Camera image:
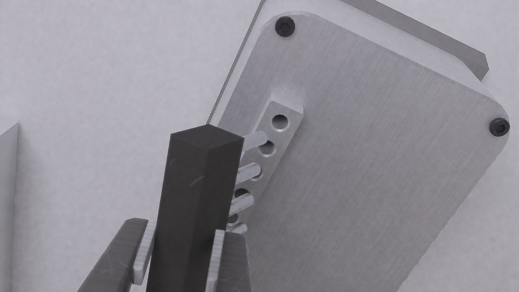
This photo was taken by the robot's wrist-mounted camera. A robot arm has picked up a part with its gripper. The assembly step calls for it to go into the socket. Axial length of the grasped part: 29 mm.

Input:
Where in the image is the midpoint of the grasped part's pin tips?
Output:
(248, 199)

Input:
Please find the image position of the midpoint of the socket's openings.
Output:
(253, 172)

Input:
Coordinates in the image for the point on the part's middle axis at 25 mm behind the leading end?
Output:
(183, 232)

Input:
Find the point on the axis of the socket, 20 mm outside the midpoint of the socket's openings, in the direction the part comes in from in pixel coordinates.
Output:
(247, 215)

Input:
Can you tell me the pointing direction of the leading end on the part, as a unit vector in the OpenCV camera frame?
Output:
[0.50, -0.18, 0.85]

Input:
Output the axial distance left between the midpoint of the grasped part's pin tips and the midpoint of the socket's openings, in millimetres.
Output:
13.4 mm

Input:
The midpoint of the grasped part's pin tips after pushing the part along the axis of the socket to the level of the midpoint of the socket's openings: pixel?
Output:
(252, 172)

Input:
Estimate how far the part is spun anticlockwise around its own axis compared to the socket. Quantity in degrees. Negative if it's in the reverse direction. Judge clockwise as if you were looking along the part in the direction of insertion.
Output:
15.2

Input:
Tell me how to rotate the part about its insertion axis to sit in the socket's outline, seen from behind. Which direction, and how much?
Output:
Clockwise, 15.2 degrees

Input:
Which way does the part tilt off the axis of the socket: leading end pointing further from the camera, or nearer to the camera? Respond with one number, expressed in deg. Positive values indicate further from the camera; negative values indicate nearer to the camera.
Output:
9.6

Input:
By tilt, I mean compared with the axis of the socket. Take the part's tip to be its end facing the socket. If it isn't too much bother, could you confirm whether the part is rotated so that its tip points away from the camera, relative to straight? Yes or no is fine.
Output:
Yes

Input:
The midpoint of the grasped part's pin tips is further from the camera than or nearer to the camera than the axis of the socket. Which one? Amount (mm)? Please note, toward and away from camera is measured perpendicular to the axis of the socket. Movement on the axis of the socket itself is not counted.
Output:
Nearer, 0.1 mm

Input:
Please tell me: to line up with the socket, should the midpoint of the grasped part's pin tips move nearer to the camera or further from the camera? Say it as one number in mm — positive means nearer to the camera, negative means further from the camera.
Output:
-0.1

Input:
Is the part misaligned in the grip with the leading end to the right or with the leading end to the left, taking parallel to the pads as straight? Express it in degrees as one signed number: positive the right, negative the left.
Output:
30.4

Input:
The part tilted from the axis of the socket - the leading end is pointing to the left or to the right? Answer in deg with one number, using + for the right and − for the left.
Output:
28.5

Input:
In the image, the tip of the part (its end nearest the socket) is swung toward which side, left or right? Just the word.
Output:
right

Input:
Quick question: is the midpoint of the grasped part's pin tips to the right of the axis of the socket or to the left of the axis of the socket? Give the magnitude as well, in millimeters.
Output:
Left, 0.4 mm

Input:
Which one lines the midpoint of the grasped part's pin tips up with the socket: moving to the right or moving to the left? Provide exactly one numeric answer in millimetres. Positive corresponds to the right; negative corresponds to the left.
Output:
0.4
